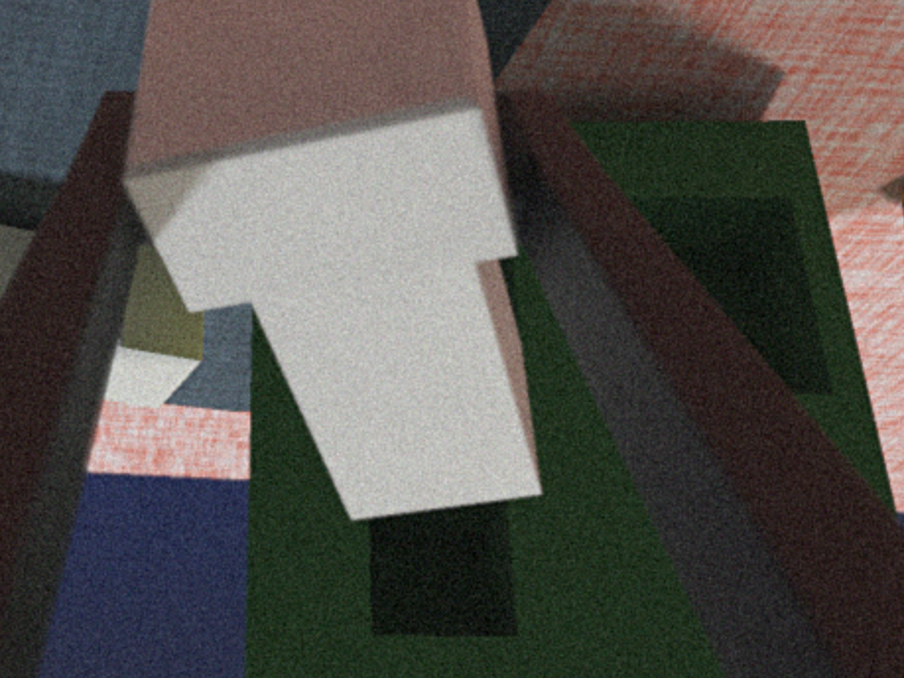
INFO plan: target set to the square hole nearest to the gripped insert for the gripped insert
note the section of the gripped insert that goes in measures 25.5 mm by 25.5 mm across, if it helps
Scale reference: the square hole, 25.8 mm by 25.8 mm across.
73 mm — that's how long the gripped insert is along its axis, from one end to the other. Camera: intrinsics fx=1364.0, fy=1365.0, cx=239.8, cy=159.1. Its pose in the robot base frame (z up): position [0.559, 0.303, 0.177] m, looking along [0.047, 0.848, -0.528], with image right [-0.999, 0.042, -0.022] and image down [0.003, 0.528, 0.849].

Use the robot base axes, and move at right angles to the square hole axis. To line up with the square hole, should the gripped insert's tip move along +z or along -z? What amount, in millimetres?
0.2 mm -z
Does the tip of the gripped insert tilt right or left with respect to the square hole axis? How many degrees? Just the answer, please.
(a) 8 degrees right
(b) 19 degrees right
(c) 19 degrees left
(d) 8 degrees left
b
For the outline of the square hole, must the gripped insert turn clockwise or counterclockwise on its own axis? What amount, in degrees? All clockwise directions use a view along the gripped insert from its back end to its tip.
1 degree clockwise
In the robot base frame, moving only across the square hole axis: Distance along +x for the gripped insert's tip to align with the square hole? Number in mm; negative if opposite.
-5.9
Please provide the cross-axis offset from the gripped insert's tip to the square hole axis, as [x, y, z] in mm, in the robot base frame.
[-5.9, 0.0, -0.2]
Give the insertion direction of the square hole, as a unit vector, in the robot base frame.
[0.00, 1.00, 0.00]
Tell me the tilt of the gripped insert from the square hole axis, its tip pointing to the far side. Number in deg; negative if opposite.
-10
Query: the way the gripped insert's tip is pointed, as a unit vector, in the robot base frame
[-0.27, 0.93, 0.26]
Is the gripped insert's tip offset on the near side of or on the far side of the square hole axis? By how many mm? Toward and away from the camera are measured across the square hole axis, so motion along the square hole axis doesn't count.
2.0 mm to the near side
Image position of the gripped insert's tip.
(438, 427)
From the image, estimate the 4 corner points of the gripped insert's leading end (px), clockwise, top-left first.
(348, 369), (520, 342), (541, 494), (351, 519)
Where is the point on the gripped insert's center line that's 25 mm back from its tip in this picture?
(398, 314)
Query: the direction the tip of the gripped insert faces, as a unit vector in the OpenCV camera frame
[0.30, 0.71, 0.64]
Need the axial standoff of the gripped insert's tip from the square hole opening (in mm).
68.5
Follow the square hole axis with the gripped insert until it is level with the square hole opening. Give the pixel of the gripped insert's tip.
(408, 563)
